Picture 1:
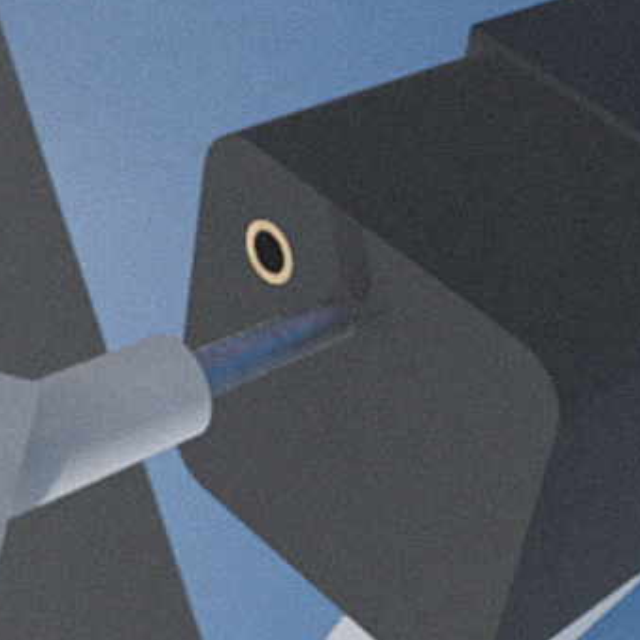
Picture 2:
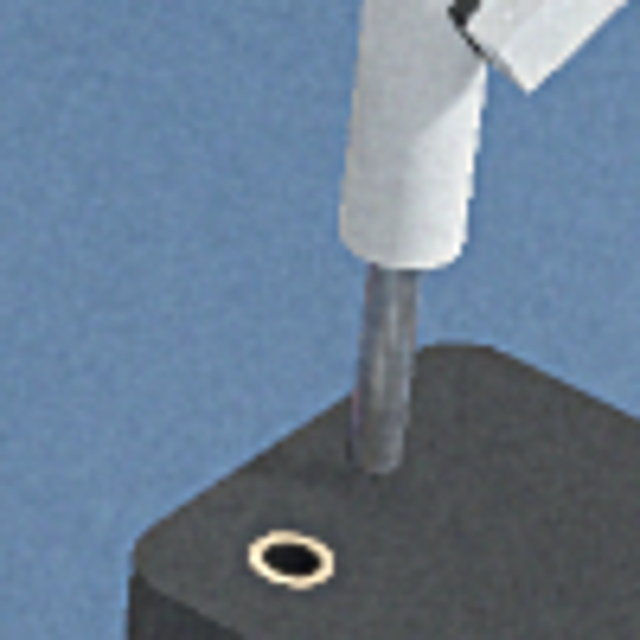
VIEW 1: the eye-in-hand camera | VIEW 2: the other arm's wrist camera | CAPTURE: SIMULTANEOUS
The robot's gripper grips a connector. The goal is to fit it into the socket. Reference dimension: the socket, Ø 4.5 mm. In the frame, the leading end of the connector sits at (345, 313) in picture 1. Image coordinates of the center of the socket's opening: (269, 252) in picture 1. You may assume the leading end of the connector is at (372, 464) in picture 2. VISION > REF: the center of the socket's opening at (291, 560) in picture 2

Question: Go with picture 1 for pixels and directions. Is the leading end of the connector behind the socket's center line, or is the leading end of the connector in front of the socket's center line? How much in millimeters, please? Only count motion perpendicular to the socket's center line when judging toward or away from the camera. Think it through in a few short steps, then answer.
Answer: Picture 1: tip at (345, 313), socket at (269, 252)
Picture 2: tip at (372, 464), socket at (291, 560)
Let g be the gap along the axis, d the offset away from picture 1's camera, and s the offset downward in picture 1
s ≈ 7.8 mm
In picture 1 it looks -4.0 mm out along the axis: 0.81 g + 0.58 d - 0.02 s = -4.0
In picture 2 it looks 7.5 mm out along the axis: 0.84 g - 0.52 d + 0.16 s = 7.5
Solving: g = 1.8 mm, d = -9.1 mm
=> In front, 9.1 mm

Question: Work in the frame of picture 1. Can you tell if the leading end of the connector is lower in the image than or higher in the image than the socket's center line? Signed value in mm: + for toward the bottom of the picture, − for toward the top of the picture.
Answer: 7.8

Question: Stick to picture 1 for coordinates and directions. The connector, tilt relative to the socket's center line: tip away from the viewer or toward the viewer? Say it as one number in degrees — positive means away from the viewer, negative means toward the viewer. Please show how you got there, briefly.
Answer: Tip at (345, 313)
30 mm back along its center line: (44, 439)
If it were straight, that would be at (50, 448)
The difference has a component of 2.2 px away from the viewer
At about 6.29 px/mm, that's 2.2 / 6.29 = 0.3 mm
Its rear end leans asin(0.3 / 30) = 1° that way, so its tip points toward the viewer
=> -1

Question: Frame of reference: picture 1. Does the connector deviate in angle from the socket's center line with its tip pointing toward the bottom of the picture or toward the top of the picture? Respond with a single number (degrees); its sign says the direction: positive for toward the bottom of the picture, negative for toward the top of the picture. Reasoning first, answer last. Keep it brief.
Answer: Tip at (345, 313)
30 mm back along its center line: (44, 439)
If it were straight, that would be at (50, 448)
The difference has a component of 10.6 px toward the top of the picture
At about 13.36 px/mm, that's 10.6 / 13.36 = 0.8 mm
Its rear end leans asin(0.8 / 30) = 2° that way, so its tip points toward the bottom of the picture
=> 2
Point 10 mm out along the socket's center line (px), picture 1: (182, 287)
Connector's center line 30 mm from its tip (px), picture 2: (421, 68)
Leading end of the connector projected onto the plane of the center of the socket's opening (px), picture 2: (368, 485)
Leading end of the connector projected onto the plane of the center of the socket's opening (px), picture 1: (360, 307)
